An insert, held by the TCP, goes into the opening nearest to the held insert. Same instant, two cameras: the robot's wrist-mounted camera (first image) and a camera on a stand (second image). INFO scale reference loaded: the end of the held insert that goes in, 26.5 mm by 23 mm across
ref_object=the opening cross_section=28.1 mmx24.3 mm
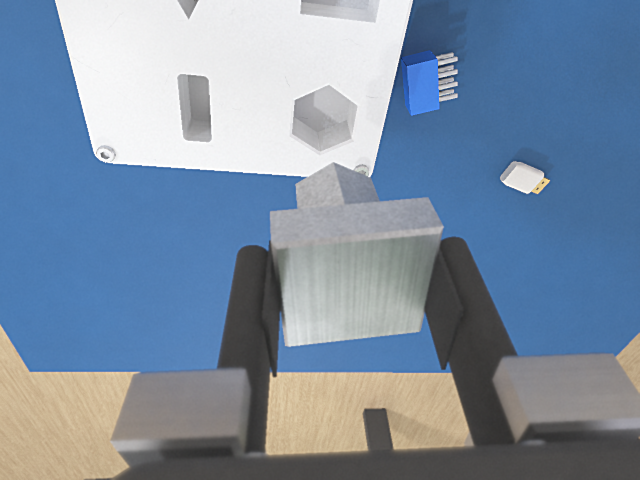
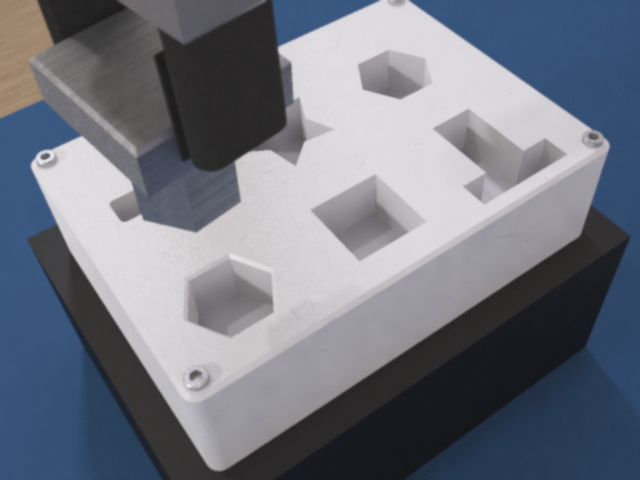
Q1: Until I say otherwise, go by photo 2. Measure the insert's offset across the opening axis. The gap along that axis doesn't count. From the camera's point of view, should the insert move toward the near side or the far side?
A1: Toward the far side.
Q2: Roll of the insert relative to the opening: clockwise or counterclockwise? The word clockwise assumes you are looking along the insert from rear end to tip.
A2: Counterclockwise
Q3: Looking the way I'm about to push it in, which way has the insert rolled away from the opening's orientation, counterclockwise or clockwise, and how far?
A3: Counterclockwise, 8°.
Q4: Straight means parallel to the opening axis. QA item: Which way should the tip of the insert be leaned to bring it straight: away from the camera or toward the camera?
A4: The tip should be leaned 3° toward the camera.
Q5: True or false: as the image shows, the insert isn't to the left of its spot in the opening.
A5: False
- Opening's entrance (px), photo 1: (324, 121)
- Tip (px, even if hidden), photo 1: (333, 197)
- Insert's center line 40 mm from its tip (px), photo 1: (356, 293)
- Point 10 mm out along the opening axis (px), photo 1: (326, 132)
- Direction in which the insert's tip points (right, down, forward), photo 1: [-0.11, -0.65, 0.75]
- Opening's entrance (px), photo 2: (230, 294)
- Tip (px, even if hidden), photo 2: (189, 191)
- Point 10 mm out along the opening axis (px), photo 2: (225, 273)
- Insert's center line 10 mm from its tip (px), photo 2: (182, 163)
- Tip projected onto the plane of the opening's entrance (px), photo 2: (217, 301)
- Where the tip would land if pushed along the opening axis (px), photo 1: (323, 131)
